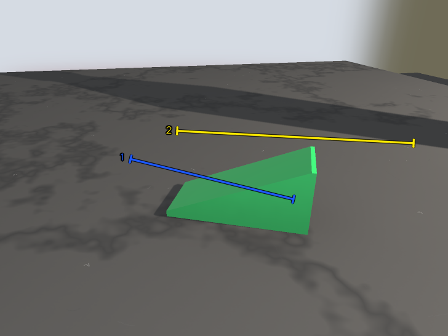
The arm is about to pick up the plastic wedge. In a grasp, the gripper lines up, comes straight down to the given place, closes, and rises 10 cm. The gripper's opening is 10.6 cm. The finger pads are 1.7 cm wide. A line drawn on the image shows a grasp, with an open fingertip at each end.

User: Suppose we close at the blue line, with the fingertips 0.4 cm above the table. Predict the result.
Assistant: A finger hits the plastic wedge on the way in.
